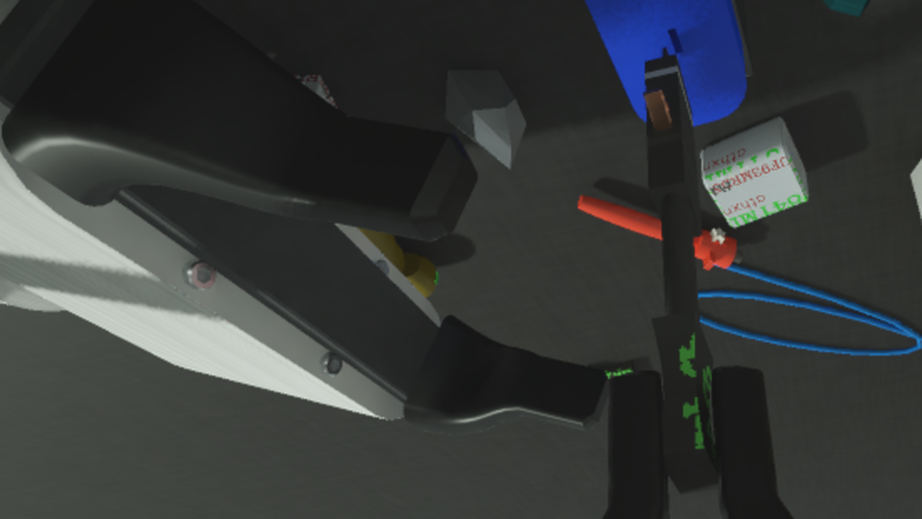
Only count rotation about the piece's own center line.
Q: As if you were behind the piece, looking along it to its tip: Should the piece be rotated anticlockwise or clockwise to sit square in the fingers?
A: clockwise
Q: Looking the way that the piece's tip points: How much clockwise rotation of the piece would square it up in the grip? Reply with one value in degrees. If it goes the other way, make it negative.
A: 12.2
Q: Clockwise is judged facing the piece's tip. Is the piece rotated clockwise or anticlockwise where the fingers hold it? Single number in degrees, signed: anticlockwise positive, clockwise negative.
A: -12.2
